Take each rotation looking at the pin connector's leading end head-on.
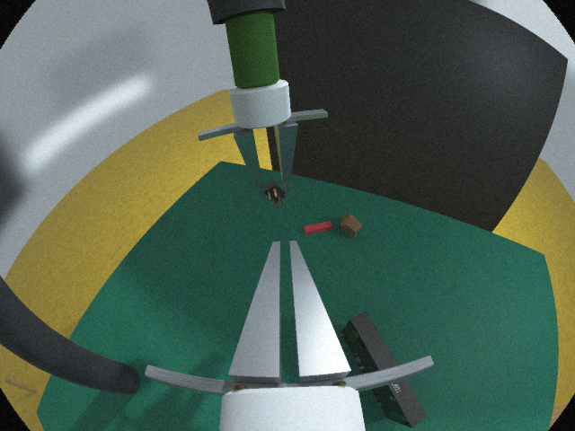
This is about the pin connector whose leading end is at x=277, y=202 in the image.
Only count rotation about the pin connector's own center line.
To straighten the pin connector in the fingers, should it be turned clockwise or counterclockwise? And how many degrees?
Clockwise, 23°

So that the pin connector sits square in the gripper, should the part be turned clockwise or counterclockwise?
Clockwise
